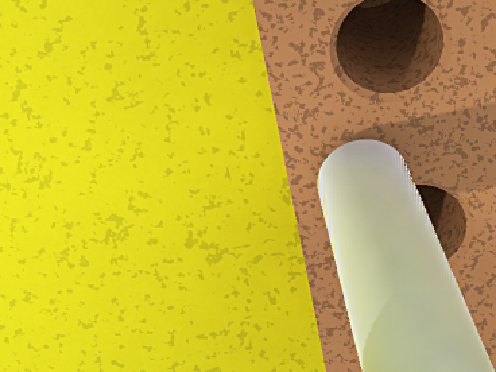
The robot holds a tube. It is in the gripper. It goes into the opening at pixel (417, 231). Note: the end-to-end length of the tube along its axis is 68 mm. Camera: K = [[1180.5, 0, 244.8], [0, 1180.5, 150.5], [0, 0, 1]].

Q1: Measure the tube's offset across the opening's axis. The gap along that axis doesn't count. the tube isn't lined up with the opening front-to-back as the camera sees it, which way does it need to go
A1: back, away from the camera
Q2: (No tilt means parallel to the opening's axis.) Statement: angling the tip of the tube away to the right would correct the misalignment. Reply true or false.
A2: true
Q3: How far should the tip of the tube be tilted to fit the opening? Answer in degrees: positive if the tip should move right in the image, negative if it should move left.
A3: +4°
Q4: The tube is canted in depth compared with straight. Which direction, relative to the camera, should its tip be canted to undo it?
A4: Toward the camera
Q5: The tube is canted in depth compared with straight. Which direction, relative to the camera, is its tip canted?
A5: Away from the camera
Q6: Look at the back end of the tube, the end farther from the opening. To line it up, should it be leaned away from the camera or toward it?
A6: Away
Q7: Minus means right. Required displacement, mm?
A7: -5.2 mm
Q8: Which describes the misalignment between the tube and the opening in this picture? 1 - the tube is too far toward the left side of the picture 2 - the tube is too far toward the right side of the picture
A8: 1
